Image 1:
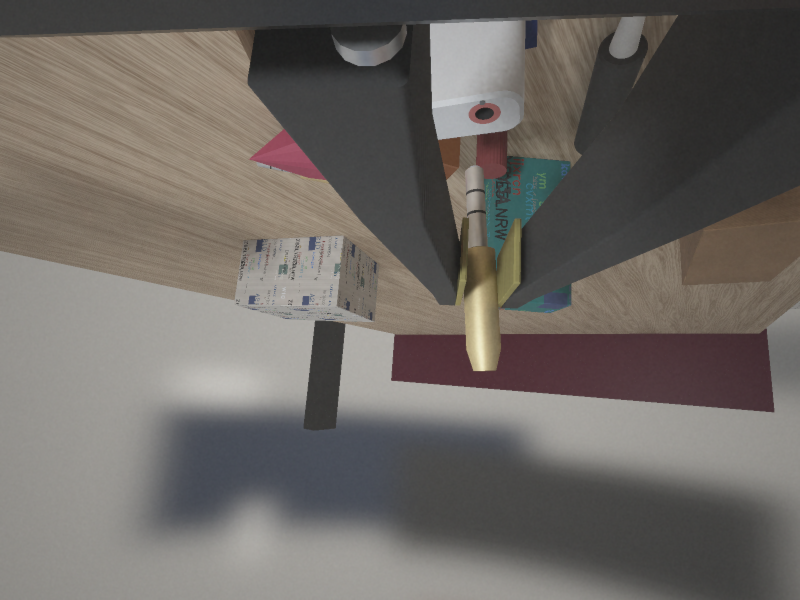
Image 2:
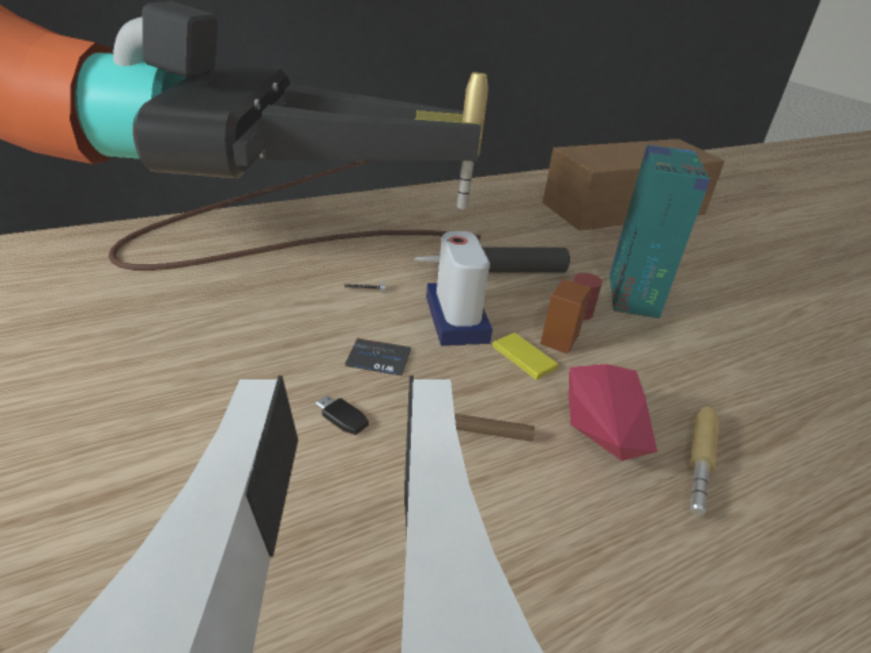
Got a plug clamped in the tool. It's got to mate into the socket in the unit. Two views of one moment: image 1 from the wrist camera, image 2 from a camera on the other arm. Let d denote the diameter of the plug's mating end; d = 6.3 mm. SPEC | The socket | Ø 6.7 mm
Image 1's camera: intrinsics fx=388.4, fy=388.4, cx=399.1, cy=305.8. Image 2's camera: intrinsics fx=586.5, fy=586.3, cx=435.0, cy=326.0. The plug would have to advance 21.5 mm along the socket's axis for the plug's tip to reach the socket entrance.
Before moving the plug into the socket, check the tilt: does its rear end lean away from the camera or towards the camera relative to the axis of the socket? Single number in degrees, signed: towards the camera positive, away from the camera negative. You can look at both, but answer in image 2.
-5
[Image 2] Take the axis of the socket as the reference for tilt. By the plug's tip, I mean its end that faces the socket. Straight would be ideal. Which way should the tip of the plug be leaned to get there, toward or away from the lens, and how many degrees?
Away from the lens, 5°
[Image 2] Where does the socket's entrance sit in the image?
(458, 240)
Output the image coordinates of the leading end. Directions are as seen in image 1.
(474, 168)
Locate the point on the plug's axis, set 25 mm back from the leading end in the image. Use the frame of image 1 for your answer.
(477, 237)
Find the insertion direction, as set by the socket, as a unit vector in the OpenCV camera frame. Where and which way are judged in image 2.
[-0.08, 0.81, 0.58]
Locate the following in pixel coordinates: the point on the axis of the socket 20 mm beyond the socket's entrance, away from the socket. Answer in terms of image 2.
(461, 208)
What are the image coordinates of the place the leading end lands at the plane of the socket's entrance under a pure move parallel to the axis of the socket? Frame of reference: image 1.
(476, 113)
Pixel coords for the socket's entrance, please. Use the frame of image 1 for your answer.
(484, 113)
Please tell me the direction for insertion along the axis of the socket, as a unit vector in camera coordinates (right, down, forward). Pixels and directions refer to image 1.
[0.07, -0.98, 0.17]
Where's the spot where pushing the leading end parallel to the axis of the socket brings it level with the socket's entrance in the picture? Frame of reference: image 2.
(458, 242)
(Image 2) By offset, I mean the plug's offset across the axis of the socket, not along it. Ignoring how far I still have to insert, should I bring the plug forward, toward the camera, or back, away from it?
I should bring it back.
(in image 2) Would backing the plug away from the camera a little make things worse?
No
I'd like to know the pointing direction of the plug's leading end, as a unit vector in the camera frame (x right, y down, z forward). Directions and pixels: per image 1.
[-0.02, -0.99, 0.16]
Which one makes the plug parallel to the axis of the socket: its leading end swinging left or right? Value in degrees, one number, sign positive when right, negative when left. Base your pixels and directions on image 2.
1
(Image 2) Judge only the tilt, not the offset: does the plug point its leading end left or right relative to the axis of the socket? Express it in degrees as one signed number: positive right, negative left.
-1
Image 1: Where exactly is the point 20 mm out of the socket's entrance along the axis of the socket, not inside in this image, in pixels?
(482, 165)
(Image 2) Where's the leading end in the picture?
(461, 208)
